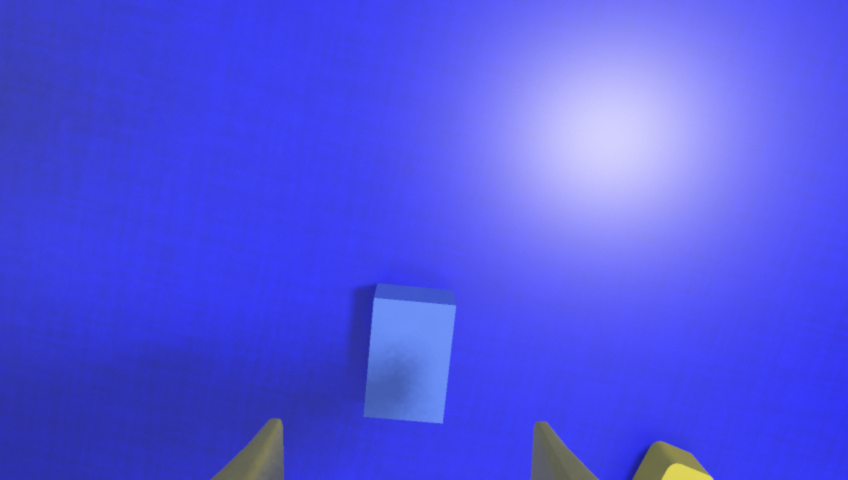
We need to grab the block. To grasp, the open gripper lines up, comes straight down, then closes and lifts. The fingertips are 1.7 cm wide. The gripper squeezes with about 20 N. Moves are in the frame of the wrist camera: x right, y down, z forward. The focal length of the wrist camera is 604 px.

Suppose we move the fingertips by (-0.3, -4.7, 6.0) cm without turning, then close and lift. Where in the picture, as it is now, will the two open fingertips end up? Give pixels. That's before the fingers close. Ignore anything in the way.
(316, 243) and (489, 246)

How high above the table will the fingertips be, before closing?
1.3 cm

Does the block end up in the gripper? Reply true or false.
false
